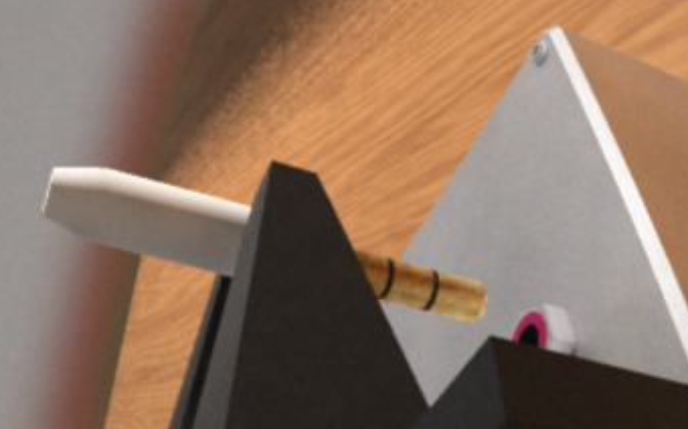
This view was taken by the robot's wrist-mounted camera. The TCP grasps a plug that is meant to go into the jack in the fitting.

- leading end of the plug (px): (480, 303)
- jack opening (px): (528, 344)
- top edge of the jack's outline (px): (533, 324)
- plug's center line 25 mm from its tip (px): (333, 265)
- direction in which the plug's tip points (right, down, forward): [0.93, 0.24, 0.27]
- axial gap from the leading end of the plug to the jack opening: 8.0 mm
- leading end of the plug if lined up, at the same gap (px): (485, 334)
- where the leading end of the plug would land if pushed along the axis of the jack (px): (522, 314)
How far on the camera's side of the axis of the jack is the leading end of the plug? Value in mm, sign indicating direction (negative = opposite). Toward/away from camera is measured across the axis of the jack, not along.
-4.1
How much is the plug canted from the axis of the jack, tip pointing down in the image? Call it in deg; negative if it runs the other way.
0
